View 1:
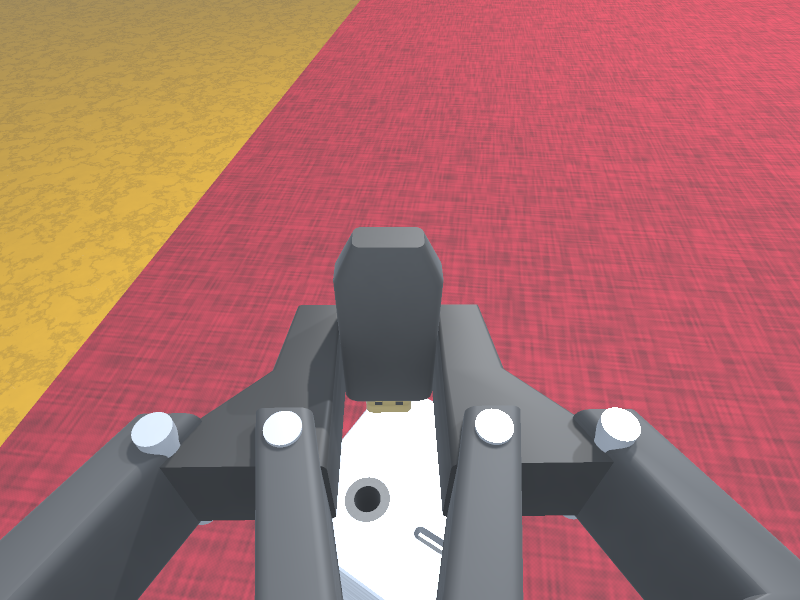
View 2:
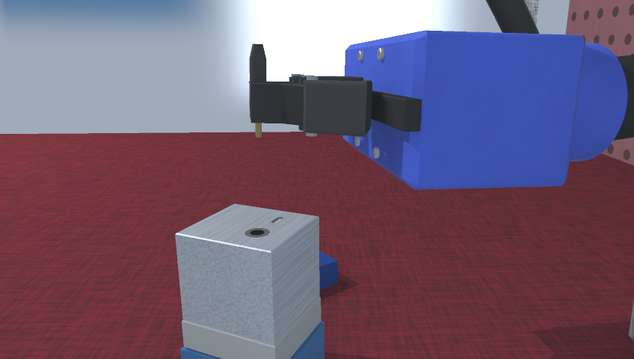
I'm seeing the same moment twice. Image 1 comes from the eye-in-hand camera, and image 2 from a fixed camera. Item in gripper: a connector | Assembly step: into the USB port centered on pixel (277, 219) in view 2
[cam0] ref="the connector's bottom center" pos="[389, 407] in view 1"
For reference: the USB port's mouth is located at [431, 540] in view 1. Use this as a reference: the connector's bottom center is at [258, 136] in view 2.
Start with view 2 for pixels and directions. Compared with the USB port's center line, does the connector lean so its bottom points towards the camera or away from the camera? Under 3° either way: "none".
none

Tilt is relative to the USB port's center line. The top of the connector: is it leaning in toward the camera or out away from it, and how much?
Out away from the camera, 2 degrees

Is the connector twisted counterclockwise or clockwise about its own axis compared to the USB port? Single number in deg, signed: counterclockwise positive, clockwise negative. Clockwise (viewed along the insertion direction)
34

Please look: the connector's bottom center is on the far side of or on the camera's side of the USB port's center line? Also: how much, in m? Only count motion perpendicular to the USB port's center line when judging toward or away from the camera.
0.0085 m to the camera's side

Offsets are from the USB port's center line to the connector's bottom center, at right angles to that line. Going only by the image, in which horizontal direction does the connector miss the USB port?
Leftward

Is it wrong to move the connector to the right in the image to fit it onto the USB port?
No
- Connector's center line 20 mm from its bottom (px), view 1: [388, 337]
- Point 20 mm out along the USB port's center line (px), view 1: [433, 502]
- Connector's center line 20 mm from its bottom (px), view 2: [257, 90]
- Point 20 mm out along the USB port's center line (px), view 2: [275, 180]
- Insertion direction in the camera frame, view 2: [0.01, 0.96, 0.27]
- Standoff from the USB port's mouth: 0.0431 m
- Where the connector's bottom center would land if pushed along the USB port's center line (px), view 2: [262, 226]
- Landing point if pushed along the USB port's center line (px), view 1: [396, 508]
